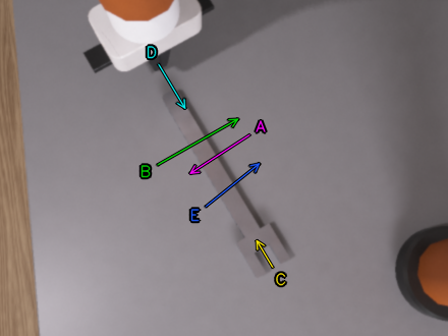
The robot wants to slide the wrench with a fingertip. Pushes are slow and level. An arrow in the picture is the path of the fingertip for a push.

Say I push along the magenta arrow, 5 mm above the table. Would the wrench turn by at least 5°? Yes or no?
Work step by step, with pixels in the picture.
The push goes from (249, 134) to (190, 173).
In the picture, it goes mostly left.
The center of mass is at (224, 186).
The push's line passes above the center of mass.
Pushing left, above the center of mass, turns it counterclockwise.
Answer: Yes
